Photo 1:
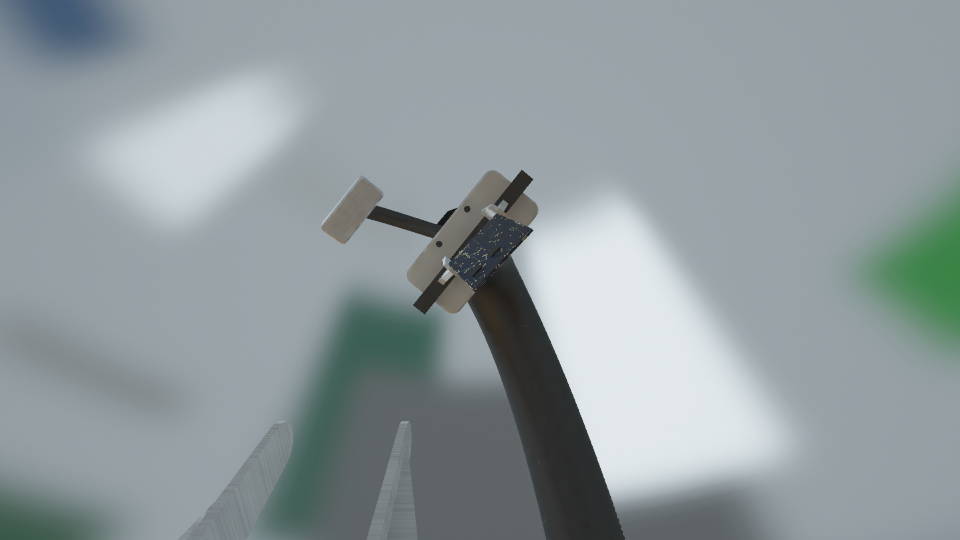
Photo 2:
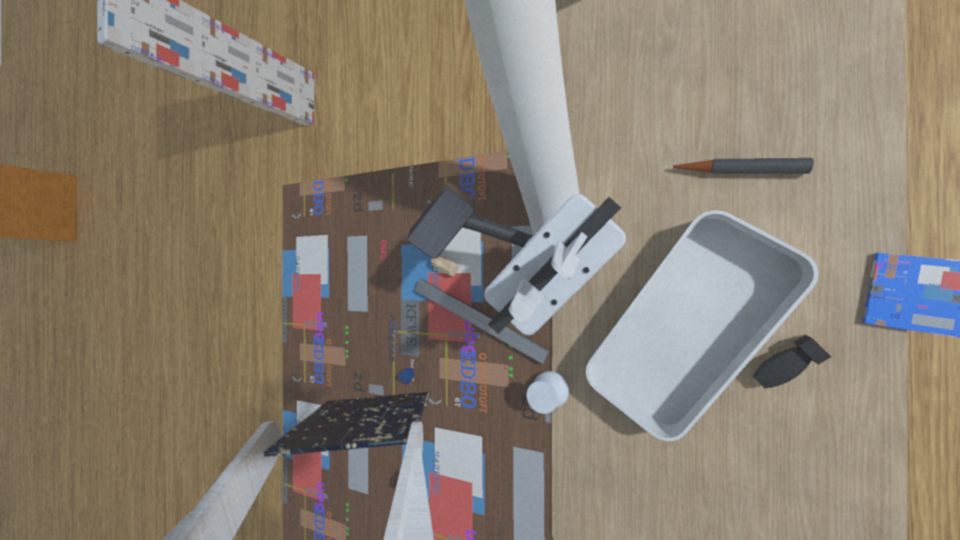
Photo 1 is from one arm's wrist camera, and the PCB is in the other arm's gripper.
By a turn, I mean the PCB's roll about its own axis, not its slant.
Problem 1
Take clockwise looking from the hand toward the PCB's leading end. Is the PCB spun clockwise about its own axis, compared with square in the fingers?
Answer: no
